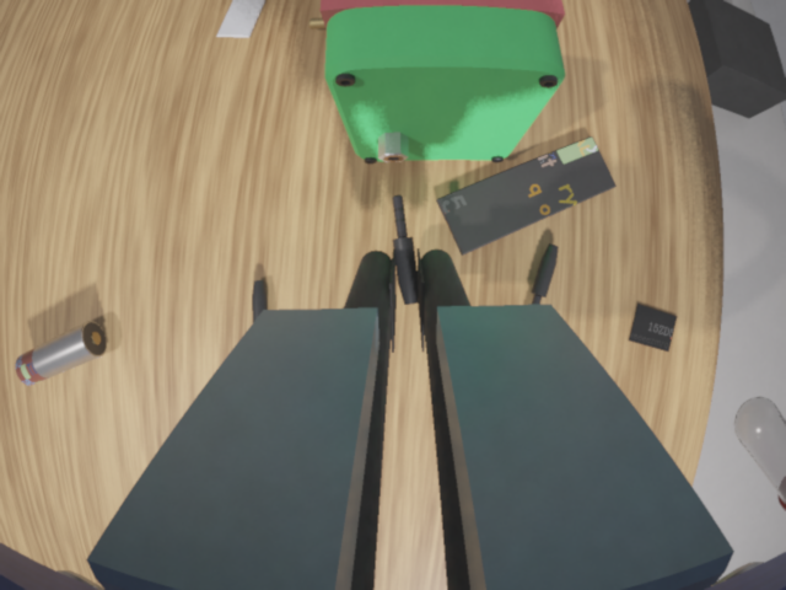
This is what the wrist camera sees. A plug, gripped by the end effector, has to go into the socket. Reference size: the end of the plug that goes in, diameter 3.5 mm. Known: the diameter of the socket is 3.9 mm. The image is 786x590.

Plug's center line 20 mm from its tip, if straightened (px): [398, 257]
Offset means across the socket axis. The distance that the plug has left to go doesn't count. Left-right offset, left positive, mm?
-0.9 mm
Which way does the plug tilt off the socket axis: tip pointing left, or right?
Left
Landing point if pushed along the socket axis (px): [396, 161]
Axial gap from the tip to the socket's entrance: 11.8 mm
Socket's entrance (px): [393, 158]
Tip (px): [397, 195]
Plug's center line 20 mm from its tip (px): [405, 256]
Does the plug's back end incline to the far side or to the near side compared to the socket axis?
Far side
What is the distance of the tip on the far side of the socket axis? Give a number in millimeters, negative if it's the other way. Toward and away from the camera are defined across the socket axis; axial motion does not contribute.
2.6
